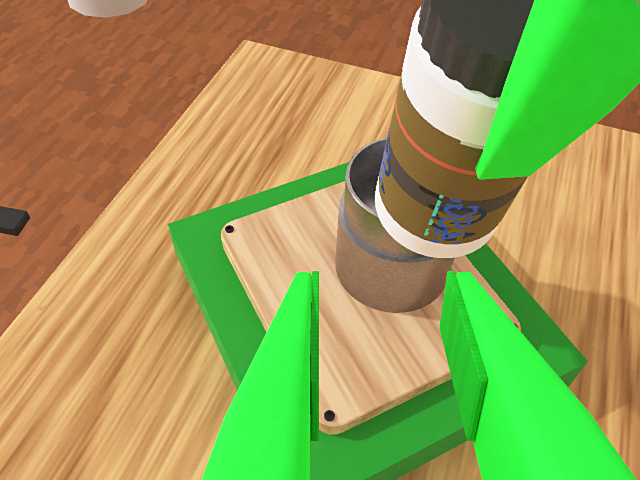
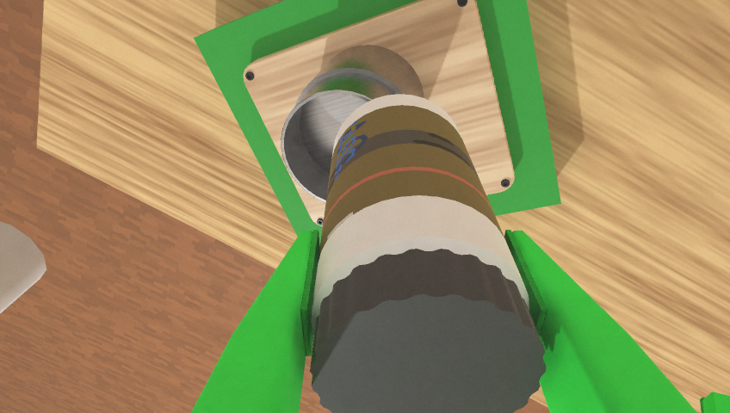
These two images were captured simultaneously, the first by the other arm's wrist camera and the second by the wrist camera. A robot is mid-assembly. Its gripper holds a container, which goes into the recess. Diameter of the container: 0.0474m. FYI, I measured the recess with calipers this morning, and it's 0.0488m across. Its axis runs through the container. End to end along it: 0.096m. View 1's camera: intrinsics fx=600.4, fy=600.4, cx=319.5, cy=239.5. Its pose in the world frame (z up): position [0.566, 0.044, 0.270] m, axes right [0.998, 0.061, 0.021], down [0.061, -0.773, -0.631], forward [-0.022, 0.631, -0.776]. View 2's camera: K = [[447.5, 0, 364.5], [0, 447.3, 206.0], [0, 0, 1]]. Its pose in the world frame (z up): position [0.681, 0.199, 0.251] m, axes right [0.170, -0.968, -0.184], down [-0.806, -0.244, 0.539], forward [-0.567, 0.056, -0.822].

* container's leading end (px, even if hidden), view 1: (436, 205)
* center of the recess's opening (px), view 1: (408, 177)
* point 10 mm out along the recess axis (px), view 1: (411, 159)
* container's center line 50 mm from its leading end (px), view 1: (470, 119)
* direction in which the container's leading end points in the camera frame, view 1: [-0.04, 0.48, 0.88]
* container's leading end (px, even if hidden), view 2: (397, 154)
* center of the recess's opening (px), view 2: (342, 153)
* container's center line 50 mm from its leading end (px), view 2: (407, 235)
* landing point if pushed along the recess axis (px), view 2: (399, 146)
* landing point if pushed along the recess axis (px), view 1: (433, 217)

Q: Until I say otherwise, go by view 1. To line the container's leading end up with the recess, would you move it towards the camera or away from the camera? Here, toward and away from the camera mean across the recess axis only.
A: away

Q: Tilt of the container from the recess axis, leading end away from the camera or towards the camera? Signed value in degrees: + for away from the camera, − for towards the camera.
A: 10

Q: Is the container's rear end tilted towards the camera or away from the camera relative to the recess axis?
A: towards

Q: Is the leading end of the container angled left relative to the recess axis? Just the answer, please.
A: yes
